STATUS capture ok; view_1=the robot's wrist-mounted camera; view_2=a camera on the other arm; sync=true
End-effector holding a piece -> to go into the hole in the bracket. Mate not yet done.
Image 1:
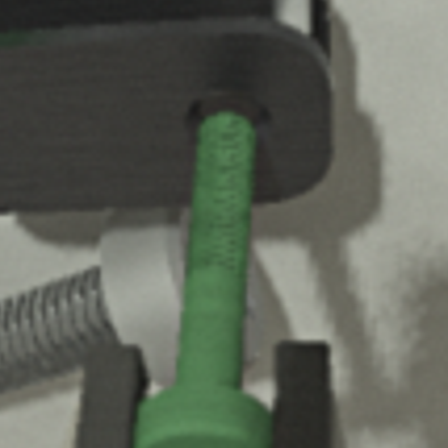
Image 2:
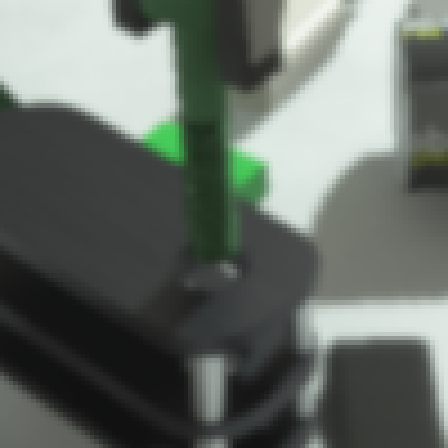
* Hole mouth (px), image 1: (228, 123)
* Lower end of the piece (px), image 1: (227, 133)
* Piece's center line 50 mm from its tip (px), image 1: (205, 446)
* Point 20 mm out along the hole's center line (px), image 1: (221, 224)
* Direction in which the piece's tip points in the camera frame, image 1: [-0.03, -0.78, 0.63]
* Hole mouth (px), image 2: (211, 264)
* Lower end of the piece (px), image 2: (213, 248)
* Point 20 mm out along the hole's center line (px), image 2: (206, 163)
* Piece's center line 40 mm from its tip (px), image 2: (197, 37)
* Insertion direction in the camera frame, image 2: [0.07, 0.77, 0.64]
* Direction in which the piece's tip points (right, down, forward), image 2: [0.10, 0.76, 0.64]
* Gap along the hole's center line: 3 mm
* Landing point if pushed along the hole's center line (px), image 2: (214, 262)
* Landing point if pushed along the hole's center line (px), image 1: (228, 120)
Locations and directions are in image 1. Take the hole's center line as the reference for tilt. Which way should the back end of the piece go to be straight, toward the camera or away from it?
Toward the camera, by 2°.
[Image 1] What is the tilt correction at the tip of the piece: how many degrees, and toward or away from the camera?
2° away from the camera
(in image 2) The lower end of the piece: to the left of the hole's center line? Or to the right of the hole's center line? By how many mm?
Right, 1 mm
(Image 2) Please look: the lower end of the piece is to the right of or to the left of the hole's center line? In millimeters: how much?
Right, 1 mm
